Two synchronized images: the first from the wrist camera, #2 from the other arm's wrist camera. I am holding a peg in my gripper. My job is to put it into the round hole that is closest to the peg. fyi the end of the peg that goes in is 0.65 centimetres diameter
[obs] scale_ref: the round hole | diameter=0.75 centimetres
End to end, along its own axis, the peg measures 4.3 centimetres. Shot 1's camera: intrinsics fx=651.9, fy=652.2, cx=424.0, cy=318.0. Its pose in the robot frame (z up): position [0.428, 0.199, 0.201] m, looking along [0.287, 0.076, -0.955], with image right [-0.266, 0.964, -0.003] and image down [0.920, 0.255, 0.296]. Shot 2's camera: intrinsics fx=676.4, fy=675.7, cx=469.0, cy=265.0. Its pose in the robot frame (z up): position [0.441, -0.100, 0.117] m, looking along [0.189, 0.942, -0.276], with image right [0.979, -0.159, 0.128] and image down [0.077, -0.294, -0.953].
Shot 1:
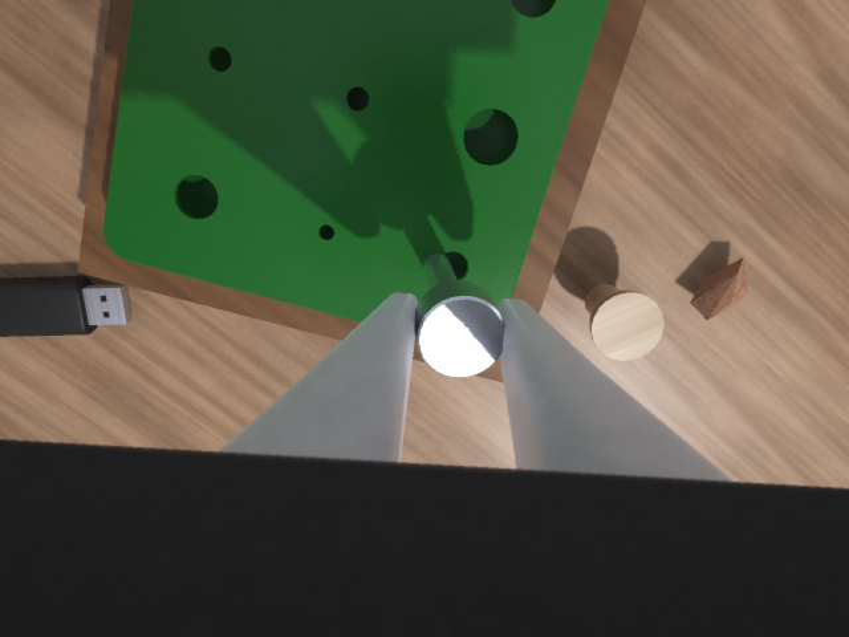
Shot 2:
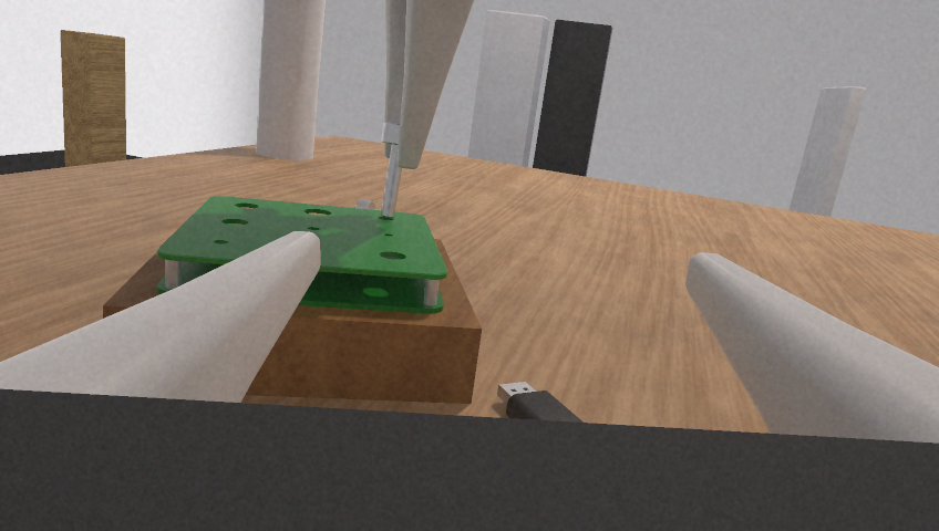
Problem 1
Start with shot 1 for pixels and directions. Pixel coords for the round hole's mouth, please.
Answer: (452, 266)
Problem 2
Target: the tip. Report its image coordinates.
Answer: (436, 265)
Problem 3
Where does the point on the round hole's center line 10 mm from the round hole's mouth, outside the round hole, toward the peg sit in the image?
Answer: (454, 276)
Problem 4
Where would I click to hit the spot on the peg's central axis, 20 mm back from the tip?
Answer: (446, 294)
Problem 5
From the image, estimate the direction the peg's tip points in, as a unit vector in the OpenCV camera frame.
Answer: [-0.09, -0.39, 0.92]
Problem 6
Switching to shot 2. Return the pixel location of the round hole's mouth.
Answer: (385, 218)
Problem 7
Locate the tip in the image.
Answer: (387, 216)
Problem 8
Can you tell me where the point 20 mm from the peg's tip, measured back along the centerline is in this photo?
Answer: (394, 174)
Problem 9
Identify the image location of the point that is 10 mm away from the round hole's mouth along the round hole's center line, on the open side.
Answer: (387, 197)
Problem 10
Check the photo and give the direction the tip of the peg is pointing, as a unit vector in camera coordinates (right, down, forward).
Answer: [-0.18, 0.97, 0.15]
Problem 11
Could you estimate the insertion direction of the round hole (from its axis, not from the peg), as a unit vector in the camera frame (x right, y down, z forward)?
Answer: [-0.13, 0.95, 0.28]
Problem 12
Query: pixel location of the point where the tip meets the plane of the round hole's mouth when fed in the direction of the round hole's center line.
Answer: (386, 220)
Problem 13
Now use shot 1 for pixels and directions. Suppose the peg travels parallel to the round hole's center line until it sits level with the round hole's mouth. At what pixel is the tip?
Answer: (436, 264)
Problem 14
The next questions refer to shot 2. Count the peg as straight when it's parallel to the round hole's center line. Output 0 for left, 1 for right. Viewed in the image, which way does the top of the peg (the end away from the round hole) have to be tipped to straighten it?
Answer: 0
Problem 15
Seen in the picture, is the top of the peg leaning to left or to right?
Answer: right
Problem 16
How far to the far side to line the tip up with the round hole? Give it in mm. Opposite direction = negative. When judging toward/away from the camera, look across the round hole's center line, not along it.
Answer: 3.9
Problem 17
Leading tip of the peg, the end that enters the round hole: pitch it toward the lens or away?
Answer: Away
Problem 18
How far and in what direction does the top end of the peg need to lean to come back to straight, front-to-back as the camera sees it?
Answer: 7° toward the camera
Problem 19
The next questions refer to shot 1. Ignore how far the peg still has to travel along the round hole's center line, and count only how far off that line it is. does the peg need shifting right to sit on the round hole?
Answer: yes
